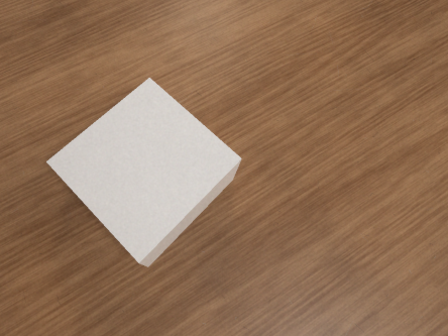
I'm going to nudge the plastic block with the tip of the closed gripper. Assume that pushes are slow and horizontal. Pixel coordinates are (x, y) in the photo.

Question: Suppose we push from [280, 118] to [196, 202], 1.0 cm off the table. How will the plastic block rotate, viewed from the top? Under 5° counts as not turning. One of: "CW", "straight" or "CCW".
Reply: CW
